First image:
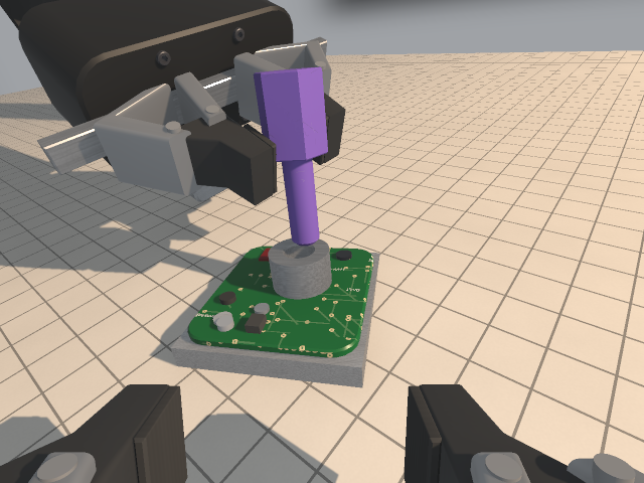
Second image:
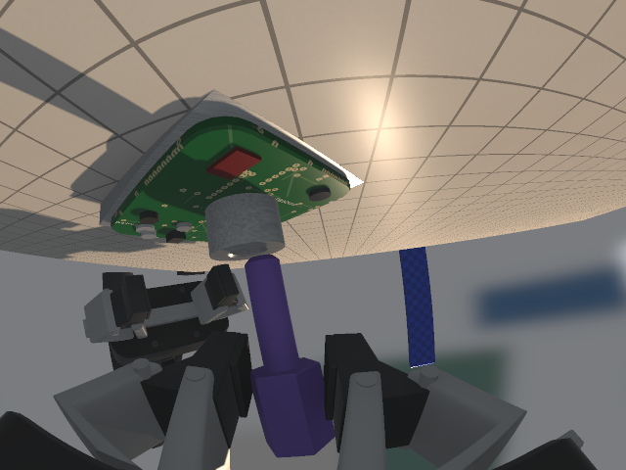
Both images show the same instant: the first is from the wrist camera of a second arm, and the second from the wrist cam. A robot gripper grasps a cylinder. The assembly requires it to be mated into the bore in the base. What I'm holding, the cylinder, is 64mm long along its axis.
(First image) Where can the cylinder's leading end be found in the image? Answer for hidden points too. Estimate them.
[306, 241]
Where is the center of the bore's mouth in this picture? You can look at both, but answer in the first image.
[298, 250]
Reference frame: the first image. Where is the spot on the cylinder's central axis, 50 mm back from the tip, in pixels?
[291, 113]
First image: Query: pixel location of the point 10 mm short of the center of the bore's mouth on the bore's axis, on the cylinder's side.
[295, 228]
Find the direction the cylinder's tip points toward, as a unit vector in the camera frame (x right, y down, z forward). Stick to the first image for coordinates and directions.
[0.08, 0.89, 0.44]
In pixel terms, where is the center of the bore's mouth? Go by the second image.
[247, 252]
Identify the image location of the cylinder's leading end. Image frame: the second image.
[261, 257]
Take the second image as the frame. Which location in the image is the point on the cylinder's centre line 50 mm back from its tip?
[291, 407]
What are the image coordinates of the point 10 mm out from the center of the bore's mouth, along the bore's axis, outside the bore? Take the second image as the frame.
[252, 282]
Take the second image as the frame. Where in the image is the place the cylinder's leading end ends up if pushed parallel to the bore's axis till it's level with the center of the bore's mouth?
[259, 250]
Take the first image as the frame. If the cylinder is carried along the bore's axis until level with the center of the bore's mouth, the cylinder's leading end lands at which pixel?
[306, 246]
